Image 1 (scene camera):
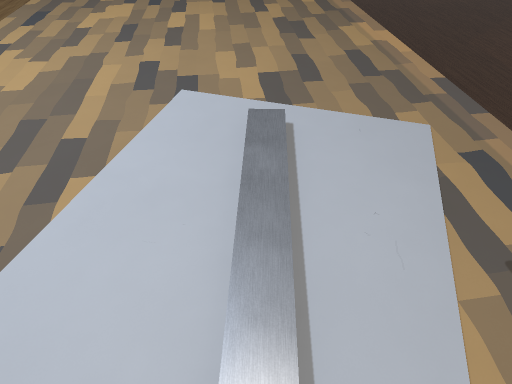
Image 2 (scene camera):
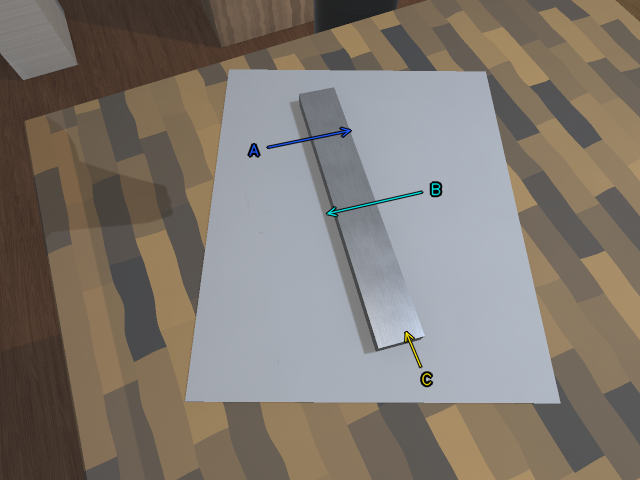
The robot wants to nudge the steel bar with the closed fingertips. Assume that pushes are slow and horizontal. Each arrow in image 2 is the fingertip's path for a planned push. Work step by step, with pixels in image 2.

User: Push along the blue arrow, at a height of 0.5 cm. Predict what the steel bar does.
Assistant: Center of mass: (352, 202)
Path: (268, 147) to (349, 130)
Looking along the push, its line passes 6.6 cm left of the center of mass.
Pushing on the left turns it clockwise.
Answer: It slides, and turns clockwise by about 20° (seen from above).
